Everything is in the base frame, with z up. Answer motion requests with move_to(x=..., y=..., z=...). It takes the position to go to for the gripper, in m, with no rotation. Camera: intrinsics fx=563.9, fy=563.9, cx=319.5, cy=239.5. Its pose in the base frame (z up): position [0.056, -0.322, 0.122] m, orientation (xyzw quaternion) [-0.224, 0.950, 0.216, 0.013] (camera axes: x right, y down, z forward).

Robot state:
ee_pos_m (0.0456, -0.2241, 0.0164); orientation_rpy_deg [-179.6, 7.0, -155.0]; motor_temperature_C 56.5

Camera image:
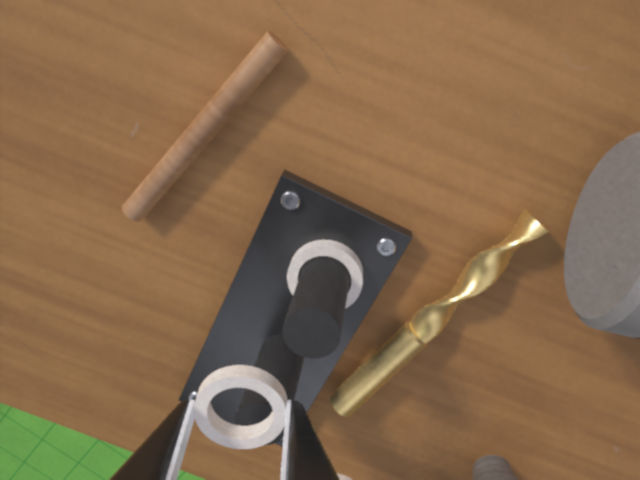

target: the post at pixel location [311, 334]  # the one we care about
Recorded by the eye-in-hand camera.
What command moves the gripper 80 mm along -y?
move_to(x=0.0456, y=-0.3041, z=0.0164)
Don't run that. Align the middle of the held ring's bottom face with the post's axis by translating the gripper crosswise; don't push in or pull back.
move_to(x=0.0374, y=-0.2447, z=0.0164)
